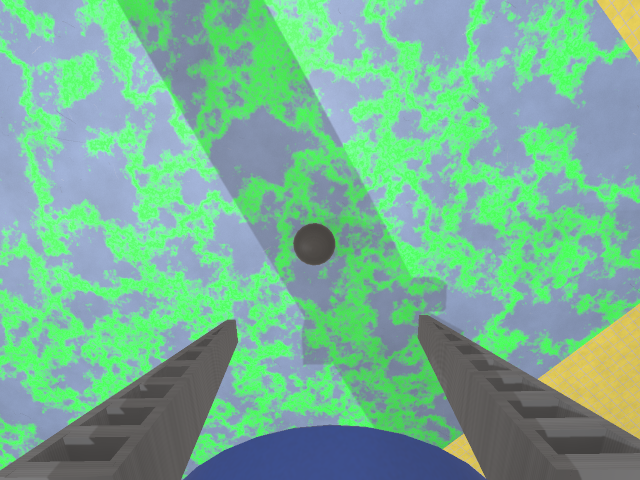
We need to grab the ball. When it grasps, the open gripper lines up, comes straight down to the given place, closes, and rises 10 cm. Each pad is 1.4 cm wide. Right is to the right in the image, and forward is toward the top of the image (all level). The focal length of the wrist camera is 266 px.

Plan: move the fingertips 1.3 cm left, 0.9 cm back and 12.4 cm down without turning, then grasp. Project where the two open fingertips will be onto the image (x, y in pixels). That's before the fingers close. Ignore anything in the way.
(263, 268) and (360, 265)

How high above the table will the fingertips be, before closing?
2.6 cm

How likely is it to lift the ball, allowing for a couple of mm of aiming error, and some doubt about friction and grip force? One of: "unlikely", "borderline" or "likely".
unlikely
